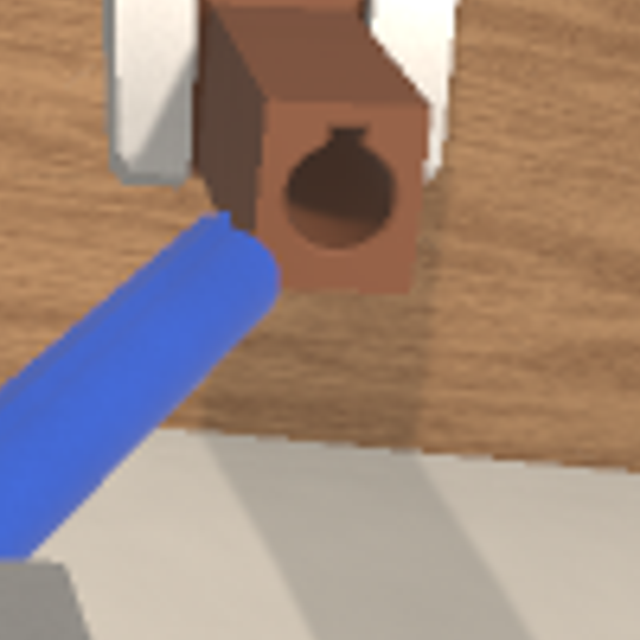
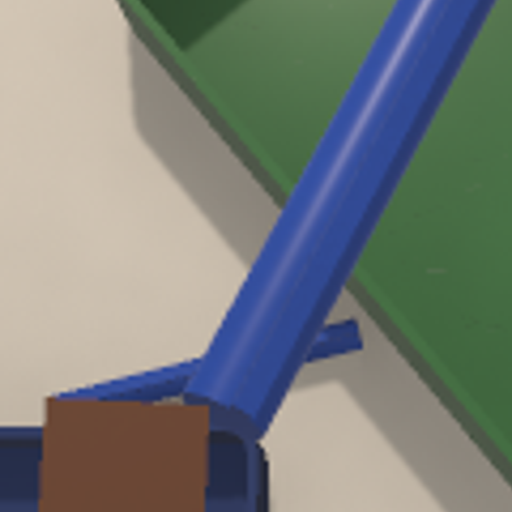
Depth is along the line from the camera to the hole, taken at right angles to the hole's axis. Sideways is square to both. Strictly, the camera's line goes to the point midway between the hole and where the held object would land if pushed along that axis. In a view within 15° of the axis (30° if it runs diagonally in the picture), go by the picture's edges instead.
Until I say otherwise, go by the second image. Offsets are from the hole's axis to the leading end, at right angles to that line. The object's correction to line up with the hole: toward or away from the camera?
Toward
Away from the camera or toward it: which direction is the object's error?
Away from the camera.
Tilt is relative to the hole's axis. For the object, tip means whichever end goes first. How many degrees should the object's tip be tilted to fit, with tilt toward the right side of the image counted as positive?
25°
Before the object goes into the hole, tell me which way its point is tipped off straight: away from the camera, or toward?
Toward
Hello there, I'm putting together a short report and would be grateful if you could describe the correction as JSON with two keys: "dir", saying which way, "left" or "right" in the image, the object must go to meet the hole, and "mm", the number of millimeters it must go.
{"dir": "left", "mm": 8}
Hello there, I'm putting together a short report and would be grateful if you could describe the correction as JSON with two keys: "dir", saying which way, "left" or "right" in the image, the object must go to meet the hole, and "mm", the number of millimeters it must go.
{"dir": "left", "mm": 8}
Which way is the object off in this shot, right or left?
It's off to the right.
